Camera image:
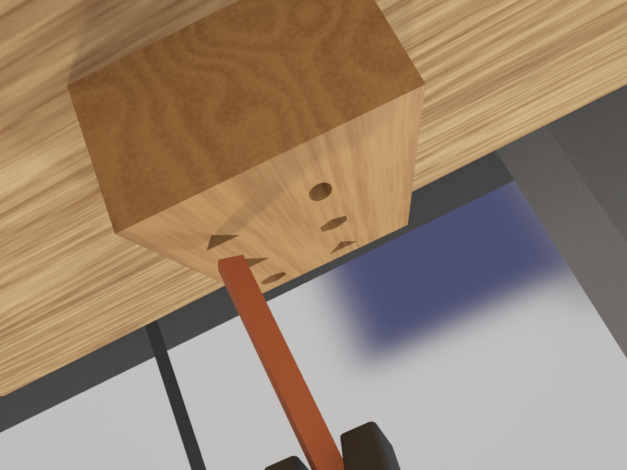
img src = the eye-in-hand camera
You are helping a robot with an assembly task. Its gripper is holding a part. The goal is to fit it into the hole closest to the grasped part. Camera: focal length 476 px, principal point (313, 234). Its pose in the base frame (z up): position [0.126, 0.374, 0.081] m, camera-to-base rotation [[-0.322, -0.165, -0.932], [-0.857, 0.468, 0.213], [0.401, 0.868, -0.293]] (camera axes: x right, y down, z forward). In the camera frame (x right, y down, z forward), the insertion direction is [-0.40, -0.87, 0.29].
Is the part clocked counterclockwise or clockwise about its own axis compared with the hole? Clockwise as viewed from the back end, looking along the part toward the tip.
counterclockwise
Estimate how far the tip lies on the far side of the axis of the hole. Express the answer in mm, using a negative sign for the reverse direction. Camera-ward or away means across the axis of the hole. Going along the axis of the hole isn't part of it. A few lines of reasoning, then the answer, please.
Tip at (226, 261), hole at (219, 240)
Gap along the axis ≈ 5.7 mm
Pushed straight in, it lands at (218, 241)
Its miss has a component of 0.5 px to the far side
Scale that way ≈ 1.41 px/mm
Offset = 0.5 / 1.41 = 0.4 mm
So: +0.4
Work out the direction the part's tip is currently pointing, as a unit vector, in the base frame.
[0.04, 0.05, -1.00]
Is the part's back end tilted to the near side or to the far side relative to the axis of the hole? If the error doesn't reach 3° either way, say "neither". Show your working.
If it were straight, the part would be seen about 72° from end-on
It's seen about 73° from end-on
Its back end leans 73 - 72 = 1° to the far side, so its tip points to the near side
So: neither
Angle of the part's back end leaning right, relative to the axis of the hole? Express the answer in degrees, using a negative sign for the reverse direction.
+4
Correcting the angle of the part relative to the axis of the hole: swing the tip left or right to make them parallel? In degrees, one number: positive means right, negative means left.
+4
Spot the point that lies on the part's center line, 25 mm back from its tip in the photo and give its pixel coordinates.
(270, 353)
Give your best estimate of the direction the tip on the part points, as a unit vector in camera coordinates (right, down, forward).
[-0.46, -0.85, 0.26]
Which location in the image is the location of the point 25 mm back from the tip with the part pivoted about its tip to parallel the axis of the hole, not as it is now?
(263, 356)
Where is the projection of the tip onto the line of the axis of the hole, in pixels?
(227, 260)
